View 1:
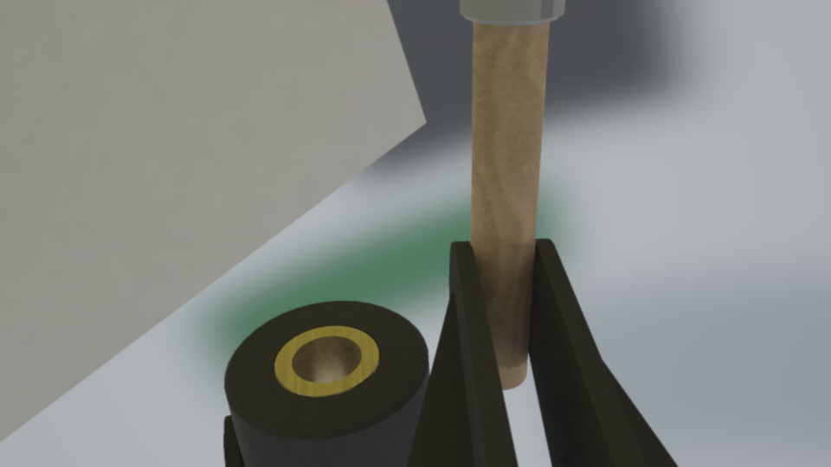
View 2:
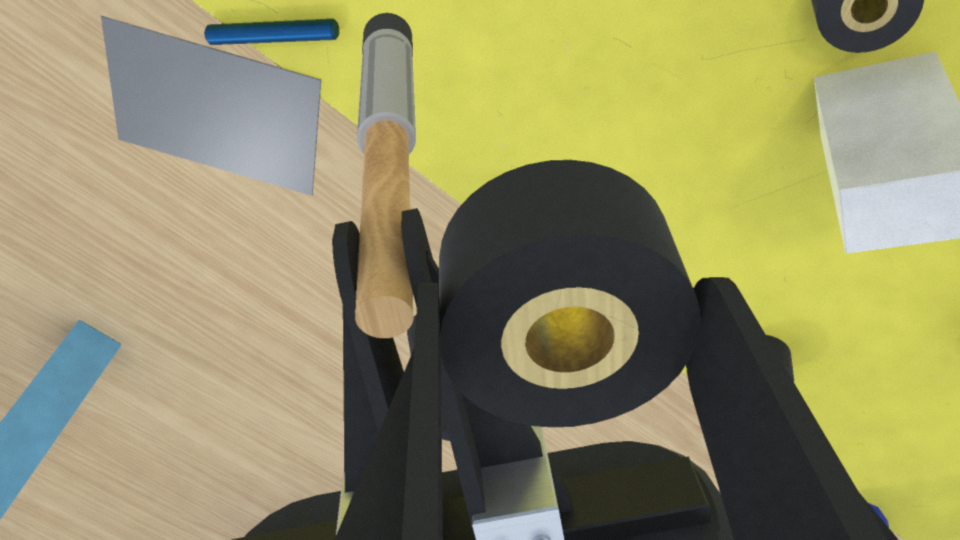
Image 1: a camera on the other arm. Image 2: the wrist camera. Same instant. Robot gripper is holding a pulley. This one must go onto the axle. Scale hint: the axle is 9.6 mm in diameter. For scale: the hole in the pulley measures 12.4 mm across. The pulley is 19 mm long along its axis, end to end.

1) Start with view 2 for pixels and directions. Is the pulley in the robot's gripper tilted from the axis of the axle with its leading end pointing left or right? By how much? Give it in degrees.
2.2° right
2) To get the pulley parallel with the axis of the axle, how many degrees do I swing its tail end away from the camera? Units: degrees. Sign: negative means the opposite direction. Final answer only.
2.0
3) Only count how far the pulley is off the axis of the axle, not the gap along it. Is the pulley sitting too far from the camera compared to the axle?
No
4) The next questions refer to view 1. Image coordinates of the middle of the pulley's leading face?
(326, 358)
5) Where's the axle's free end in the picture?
(497, 371)
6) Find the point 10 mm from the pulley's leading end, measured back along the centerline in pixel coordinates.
(333, 400)
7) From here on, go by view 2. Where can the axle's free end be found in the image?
(384, 317)
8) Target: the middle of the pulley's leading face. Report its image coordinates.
(553, 256)
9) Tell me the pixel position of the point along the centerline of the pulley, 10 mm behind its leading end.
(561, 297)
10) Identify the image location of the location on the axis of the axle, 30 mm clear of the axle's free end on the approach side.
(382, 467)
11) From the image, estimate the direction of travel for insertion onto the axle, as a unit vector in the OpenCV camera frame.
[-0.08, -0.64, 0.77]
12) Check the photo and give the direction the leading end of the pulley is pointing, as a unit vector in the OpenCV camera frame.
[-0.04, -0.61, 0.79]
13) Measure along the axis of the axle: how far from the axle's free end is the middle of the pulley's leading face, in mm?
1 mm
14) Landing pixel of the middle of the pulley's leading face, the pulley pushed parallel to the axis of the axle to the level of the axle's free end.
(552, 251)
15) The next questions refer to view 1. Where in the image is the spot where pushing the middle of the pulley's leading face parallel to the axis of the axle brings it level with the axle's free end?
(326, 351)
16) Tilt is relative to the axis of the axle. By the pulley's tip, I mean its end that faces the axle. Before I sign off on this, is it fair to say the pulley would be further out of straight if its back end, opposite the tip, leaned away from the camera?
Yes
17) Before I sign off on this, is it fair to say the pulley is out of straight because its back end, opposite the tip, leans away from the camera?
Yes
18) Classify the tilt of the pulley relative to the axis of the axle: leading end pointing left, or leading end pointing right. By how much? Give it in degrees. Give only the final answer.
1.9° left
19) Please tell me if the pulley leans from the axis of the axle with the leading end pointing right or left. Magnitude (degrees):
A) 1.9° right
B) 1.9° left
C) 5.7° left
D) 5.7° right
B
